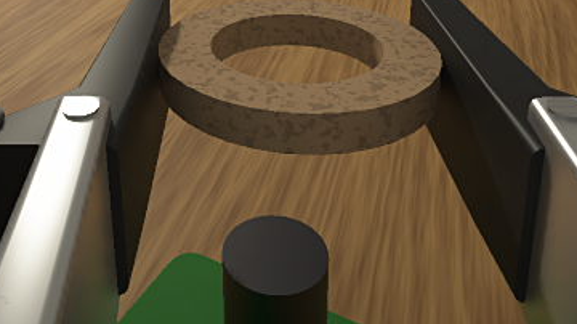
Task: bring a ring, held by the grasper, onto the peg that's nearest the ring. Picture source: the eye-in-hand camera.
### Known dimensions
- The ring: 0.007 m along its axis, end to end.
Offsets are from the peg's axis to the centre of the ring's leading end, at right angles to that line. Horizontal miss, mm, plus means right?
3.4 mm

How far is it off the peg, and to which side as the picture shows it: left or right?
3.4 mm to the right

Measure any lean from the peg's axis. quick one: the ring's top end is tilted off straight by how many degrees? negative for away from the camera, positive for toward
-2°

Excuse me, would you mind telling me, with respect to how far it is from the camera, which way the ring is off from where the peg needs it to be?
Too far from the camera

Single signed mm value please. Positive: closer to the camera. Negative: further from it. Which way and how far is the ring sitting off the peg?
-10.1
